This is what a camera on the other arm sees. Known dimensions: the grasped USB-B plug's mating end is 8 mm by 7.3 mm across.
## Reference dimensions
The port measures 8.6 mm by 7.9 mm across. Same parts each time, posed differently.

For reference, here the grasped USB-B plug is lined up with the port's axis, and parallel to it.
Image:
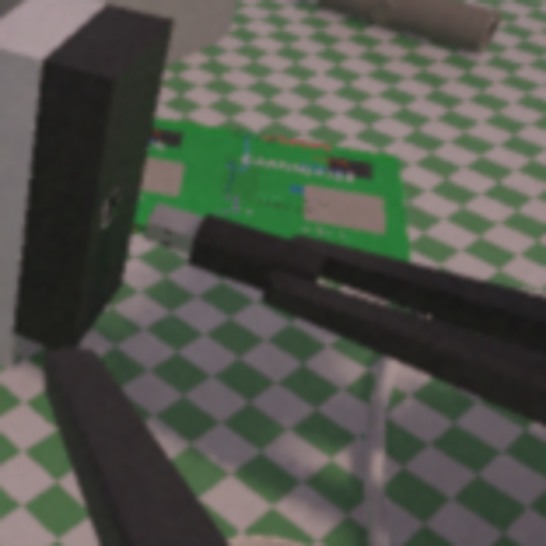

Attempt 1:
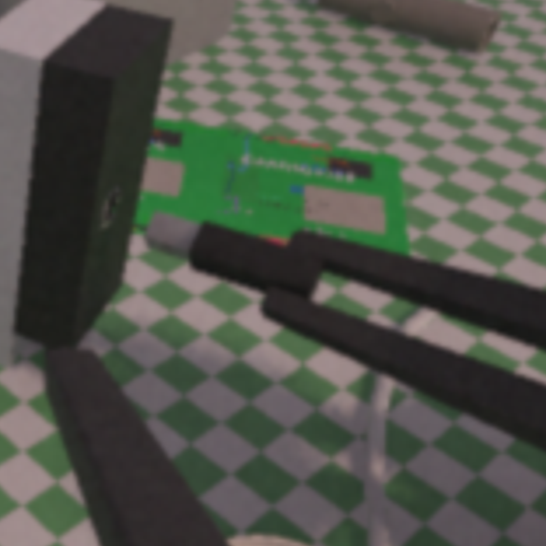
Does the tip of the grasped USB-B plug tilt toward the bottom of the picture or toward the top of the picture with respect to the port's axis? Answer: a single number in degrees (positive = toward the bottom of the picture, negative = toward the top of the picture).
+1
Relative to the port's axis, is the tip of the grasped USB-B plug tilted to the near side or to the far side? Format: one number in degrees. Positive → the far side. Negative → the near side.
+2
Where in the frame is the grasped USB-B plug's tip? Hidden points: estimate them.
[150, 229]

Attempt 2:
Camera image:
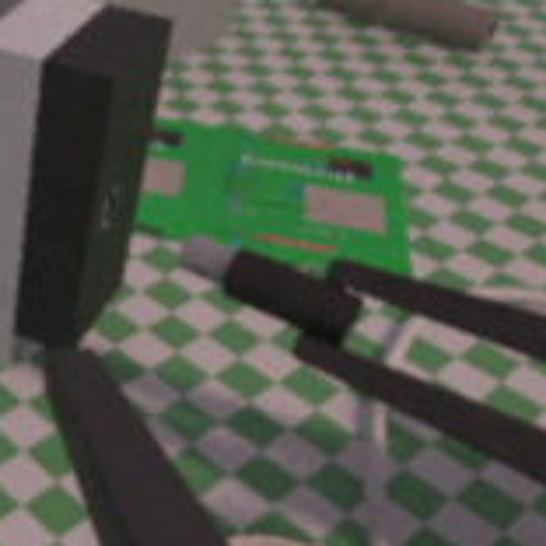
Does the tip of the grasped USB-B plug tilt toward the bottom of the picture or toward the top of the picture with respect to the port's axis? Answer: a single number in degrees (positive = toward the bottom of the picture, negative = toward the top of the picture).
-4
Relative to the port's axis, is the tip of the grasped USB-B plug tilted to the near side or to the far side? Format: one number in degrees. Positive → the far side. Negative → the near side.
+6
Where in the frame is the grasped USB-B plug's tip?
[185, 251]

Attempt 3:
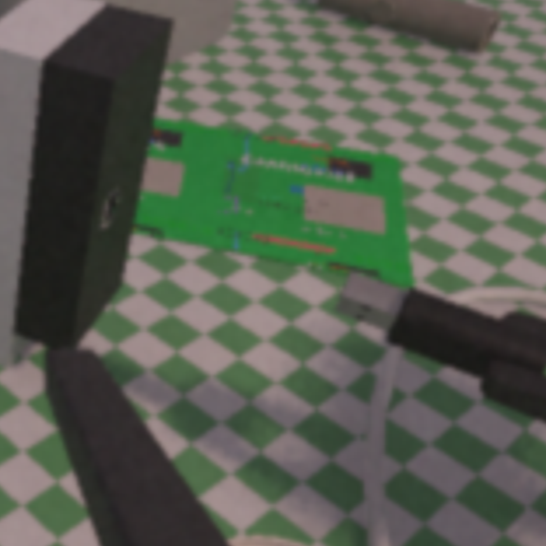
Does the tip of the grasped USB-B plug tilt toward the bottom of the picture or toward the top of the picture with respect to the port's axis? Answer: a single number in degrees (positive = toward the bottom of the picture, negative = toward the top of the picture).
-2
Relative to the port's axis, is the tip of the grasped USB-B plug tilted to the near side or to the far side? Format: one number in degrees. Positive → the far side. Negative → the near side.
-2
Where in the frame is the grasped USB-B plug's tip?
[341, 292]

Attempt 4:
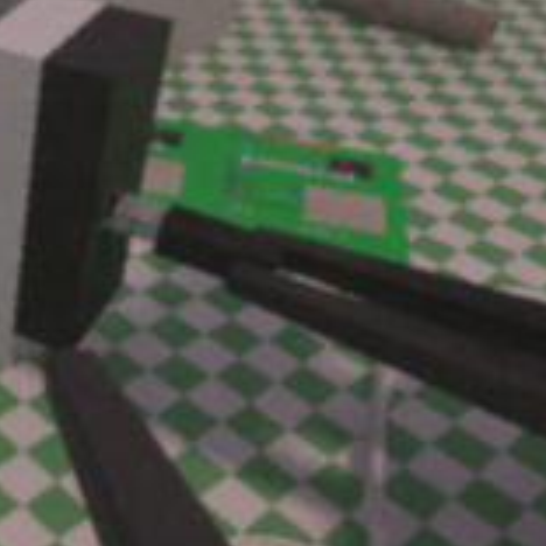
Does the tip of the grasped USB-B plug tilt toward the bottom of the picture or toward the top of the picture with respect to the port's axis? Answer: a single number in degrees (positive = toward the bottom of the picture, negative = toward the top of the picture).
-1
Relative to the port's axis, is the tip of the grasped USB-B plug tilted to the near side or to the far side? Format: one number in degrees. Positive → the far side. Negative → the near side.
-2
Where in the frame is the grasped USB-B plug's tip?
[116, 211]
